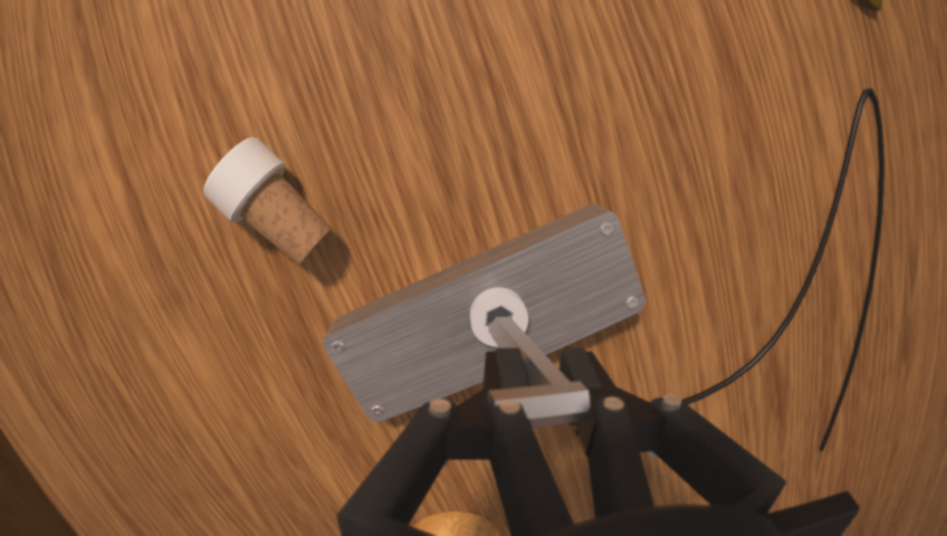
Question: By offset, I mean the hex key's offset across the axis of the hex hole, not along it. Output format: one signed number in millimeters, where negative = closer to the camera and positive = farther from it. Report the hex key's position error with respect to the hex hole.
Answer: -2
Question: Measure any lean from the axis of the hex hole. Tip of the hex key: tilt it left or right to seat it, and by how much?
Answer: Right by 11°
